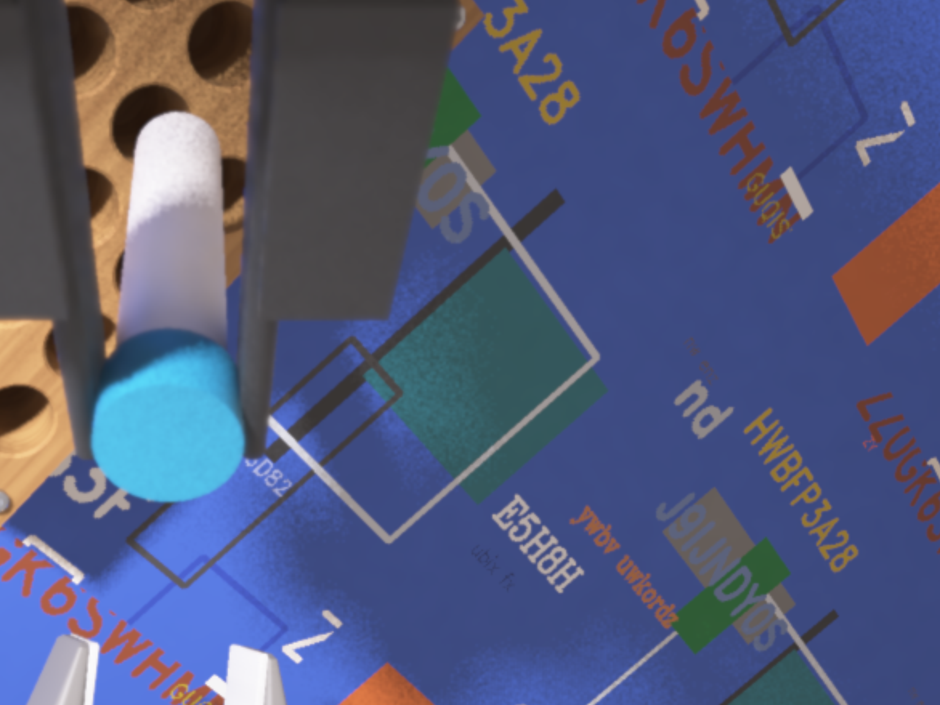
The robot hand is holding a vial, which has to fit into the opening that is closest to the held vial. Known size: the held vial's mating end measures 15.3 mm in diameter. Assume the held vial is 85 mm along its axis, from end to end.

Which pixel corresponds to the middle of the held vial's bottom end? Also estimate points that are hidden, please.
x=178, y=150
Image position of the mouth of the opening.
x=153, y=128
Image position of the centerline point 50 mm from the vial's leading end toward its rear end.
x=173, y=294
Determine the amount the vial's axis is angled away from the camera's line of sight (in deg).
24°
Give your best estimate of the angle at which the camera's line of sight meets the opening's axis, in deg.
20°
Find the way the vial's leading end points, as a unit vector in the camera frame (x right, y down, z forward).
[0.00, -0.58, 0.81]
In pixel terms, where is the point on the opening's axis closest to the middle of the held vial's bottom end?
x=181, y=153
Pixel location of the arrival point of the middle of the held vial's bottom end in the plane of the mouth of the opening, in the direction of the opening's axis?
x=150, y=124
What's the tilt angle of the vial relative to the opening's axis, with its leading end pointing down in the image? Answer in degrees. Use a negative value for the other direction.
-10
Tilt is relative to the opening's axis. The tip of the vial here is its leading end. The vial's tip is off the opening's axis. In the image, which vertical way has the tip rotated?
Up
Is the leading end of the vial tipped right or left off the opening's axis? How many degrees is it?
right, 16°
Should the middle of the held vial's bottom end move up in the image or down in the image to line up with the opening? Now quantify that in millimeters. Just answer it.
down, 1 mm
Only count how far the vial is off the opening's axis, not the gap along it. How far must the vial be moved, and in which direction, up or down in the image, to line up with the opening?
1 mm down
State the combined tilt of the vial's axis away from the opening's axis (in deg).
19°
